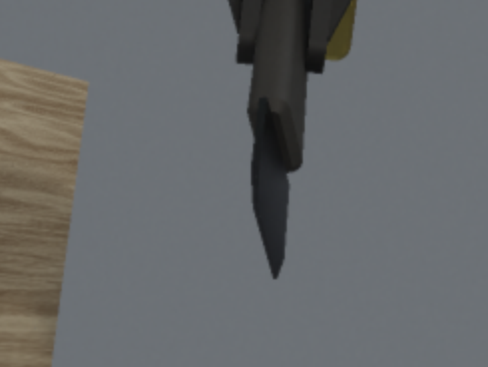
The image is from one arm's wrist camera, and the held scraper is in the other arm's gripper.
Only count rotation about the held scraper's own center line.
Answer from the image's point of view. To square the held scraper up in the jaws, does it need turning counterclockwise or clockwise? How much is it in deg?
18 degrees clockwise

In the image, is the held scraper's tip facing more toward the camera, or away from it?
Toward

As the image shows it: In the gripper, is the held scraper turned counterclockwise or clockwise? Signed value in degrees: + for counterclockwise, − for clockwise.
18

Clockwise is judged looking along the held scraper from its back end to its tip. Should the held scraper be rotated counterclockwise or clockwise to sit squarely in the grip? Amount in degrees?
18 degrees counterclockwise
